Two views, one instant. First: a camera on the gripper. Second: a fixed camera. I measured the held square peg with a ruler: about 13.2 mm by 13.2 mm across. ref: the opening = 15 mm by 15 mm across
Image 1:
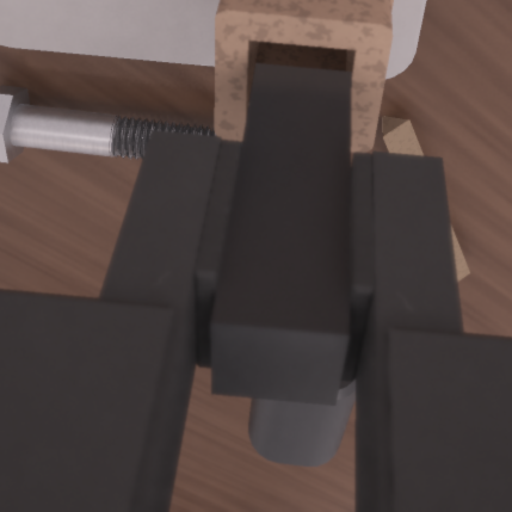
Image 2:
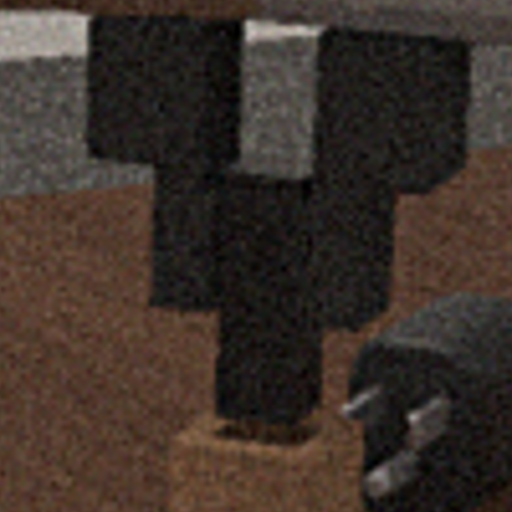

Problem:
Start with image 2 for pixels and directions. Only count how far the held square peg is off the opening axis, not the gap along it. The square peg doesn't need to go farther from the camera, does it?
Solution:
No, it doesn't.
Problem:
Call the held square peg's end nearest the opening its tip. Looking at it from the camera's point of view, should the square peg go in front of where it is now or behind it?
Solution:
front
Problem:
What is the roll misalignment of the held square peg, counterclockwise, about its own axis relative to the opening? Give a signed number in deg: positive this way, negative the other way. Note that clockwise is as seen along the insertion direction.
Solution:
0
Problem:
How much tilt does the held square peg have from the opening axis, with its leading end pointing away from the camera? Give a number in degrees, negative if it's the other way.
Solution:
0
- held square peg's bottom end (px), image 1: [300, 103]
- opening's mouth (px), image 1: [298, 86]
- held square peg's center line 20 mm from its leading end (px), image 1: [290, 213]
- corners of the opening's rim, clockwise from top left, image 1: [248, 40], [356, 50], [344, 128], [245, 119]
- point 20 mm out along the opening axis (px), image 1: [288, 191]
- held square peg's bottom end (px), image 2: [268, 411]
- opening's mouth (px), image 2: [269, 431]
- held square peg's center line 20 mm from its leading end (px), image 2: [272, 288]
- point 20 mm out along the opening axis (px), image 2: [273, 308]
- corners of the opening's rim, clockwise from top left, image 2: [208, 437], [241, 413], [329, 424], [298, 449]
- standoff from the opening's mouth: 2.9 mm
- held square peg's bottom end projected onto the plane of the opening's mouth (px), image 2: [267, 429]
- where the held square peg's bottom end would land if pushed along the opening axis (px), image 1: [301, 90]
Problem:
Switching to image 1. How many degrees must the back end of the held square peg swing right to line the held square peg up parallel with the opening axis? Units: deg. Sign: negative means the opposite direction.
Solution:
0
